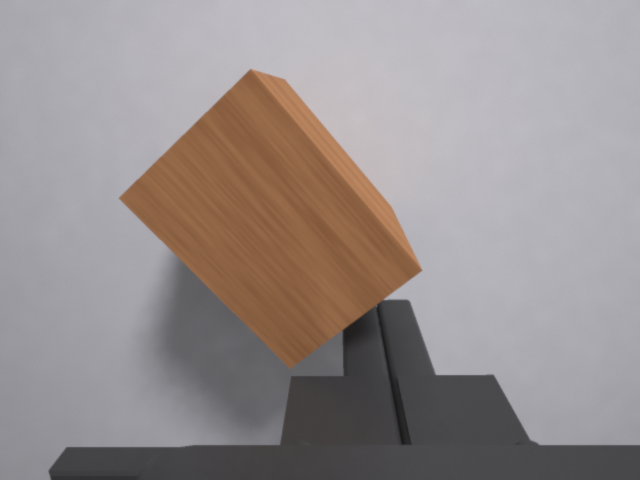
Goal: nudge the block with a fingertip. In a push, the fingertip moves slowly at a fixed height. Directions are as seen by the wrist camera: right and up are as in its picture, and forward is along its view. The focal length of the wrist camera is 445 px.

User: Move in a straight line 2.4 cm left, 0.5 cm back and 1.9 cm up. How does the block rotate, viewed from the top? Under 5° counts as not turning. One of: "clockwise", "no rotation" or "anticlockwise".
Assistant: clockwise

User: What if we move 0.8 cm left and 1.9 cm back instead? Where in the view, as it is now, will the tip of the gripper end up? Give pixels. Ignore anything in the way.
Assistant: [353, 342]
